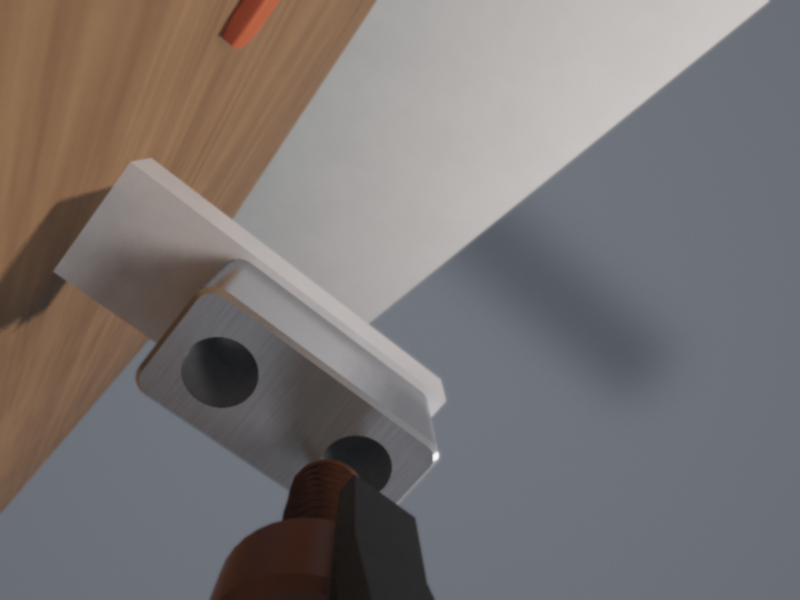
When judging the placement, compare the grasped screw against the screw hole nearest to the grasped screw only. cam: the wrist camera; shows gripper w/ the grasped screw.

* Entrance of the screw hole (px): (355, 468)
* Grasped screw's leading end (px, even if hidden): (327, 490)
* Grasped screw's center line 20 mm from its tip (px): (319, 536)
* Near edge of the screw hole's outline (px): (358, 435)
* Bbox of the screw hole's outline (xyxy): [319, 435, 392, 499]
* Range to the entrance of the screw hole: 18.9 cm
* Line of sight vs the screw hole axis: 31°
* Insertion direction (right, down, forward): [-0.04, -0.28, 0.96]
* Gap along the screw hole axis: 11.9 mm
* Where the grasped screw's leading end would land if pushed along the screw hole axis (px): (330, 466)
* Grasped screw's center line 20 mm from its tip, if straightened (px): (322, 537)
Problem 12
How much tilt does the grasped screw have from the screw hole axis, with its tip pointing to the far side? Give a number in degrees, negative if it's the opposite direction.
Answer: 1
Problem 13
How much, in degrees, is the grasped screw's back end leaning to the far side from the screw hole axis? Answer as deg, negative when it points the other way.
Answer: -1
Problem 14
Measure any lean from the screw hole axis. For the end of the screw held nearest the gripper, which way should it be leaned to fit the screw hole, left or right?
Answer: right
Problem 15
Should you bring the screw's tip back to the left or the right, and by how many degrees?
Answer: The left, 2°
